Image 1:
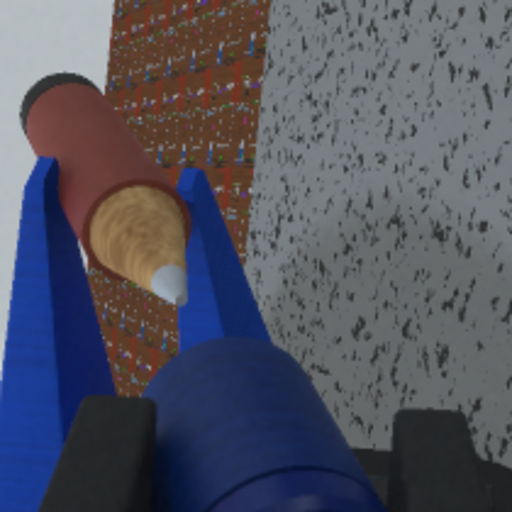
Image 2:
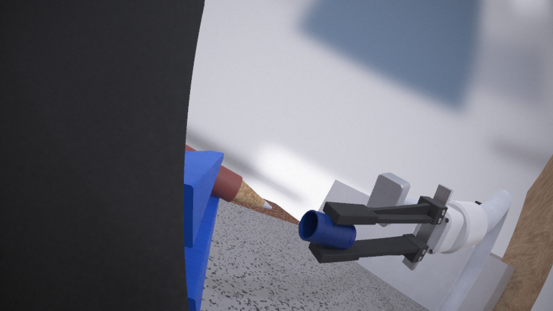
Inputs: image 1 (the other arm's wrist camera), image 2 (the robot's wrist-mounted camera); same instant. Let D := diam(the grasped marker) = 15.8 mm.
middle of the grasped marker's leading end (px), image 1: (181, 300)
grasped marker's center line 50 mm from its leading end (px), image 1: (102, 175)
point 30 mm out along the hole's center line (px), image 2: (266, 211)
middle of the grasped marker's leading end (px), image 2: (271, 208)
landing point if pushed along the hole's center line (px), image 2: (306, 220)
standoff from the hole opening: 26.3 mm
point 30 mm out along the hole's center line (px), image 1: (184, 318)
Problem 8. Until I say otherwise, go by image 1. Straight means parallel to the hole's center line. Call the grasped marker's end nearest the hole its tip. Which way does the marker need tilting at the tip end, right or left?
Left
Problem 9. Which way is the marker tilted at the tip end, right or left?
Right
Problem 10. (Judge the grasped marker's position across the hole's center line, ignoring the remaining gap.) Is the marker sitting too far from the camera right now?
No
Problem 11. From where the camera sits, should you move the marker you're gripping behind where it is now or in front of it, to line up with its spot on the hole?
Behind
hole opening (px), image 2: (308, 224)
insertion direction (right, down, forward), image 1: [0.30, 0.28, -0.91]
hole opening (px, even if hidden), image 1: (226, 420)
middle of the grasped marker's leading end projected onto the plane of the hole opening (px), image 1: (218, 387)
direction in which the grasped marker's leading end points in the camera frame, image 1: [0.39, 0.33, -0.86]
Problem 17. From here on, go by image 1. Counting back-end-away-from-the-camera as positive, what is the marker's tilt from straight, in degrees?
-5 degrees
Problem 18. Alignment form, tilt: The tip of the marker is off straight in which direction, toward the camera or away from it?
The tip is off straight by 5° away from the camera.
